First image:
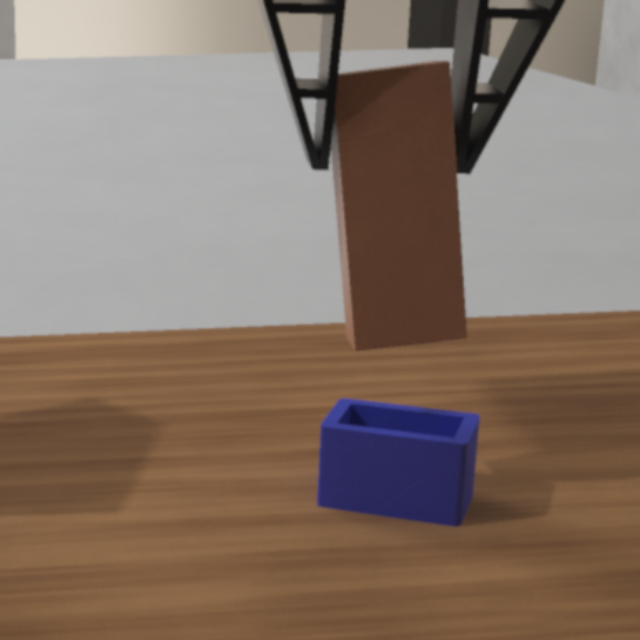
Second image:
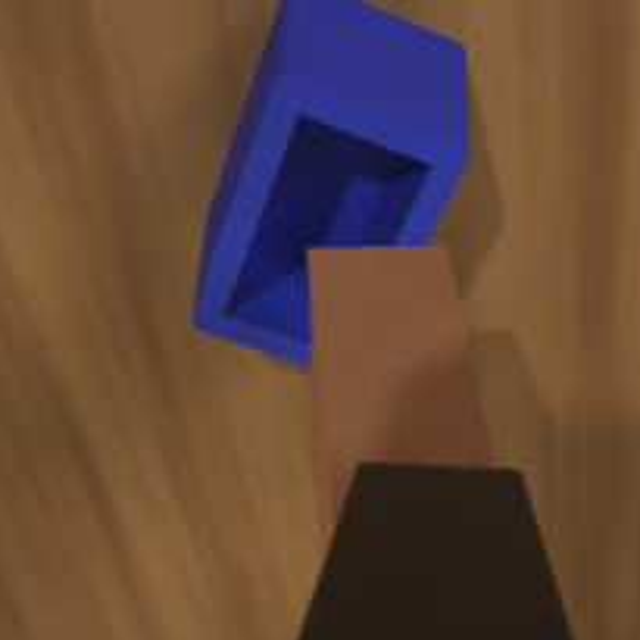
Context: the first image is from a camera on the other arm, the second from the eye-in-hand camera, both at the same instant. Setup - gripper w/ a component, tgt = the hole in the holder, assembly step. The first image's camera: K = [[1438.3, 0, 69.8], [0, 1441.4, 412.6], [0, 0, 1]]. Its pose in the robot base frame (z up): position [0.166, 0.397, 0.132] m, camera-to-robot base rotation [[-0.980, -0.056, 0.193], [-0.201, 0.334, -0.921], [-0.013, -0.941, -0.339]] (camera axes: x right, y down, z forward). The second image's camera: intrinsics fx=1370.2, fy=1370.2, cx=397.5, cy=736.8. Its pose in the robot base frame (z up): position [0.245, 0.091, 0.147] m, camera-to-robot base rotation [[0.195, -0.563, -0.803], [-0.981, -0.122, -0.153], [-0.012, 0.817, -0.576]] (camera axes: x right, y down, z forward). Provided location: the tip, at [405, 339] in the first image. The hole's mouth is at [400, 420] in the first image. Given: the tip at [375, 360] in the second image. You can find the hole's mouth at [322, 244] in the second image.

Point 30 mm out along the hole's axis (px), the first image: [409, 291]
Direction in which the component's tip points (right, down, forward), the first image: [0.13, 0.96, 0.24]
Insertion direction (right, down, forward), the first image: [0.01, 0.94, 0.34]
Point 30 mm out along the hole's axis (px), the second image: [308, 438]
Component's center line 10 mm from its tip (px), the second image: [383, 418]
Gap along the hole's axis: 17.2 mm
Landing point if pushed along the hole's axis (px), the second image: [378, 254]
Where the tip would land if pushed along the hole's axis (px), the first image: [400, 411]

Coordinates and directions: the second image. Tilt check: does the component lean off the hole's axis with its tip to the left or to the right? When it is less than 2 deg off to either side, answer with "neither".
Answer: Left

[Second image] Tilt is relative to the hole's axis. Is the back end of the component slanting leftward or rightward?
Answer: It slants rightward.

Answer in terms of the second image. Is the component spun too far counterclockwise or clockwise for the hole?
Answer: Counterclockwise

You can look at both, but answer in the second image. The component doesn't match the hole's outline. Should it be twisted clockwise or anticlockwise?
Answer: clockwise

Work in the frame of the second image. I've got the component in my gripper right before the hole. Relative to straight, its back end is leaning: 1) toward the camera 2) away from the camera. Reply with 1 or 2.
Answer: 1

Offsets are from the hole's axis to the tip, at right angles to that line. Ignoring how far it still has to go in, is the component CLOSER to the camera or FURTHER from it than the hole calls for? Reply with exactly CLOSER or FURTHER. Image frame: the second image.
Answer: FURTHER

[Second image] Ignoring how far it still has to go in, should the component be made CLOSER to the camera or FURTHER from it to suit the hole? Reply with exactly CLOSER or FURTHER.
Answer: CLOSER

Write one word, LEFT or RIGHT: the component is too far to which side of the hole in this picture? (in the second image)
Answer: RIGHT

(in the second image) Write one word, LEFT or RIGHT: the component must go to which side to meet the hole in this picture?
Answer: LEFT
